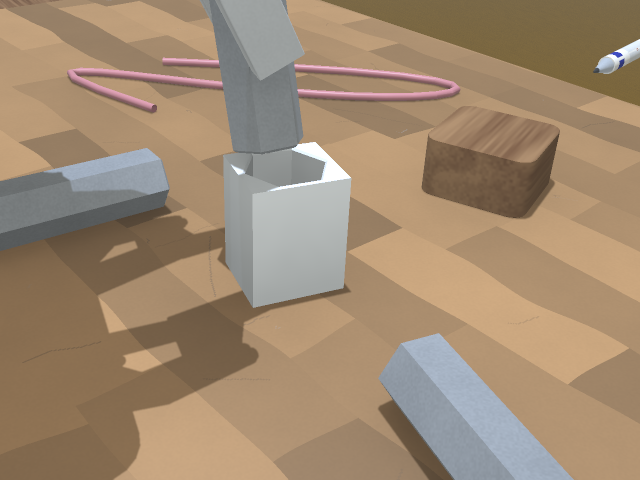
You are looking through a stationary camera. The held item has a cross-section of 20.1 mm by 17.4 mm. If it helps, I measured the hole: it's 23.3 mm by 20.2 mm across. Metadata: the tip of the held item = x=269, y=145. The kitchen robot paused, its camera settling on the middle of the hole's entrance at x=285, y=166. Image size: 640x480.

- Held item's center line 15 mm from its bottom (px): x=261, y=90
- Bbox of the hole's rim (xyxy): [245, 149, 325, 184]
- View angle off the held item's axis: 78 degrees
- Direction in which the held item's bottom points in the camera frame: [0.12, 0.94, 0.33]
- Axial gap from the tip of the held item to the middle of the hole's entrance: 4.6 mm
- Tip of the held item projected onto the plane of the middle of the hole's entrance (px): x=269, y=161
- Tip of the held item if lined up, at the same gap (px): x=286, y=150

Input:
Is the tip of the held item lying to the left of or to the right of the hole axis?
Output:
Left

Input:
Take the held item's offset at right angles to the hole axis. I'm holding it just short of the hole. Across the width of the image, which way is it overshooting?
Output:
To the left.

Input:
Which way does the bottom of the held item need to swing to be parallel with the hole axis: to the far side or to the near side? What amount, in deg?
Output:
Far side, 12 degrees

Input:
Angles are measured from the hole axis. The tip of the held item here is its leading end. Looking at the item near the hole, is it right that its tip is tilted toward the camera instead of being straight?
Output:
Yes

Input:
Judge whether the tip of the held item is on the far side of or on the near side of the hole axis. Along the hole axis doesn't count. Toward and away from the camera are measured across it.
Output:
Far side

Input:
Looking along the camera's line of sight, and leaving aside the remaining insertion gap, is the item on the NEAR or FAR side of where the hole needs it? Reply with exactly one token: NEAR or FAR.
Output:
FAR
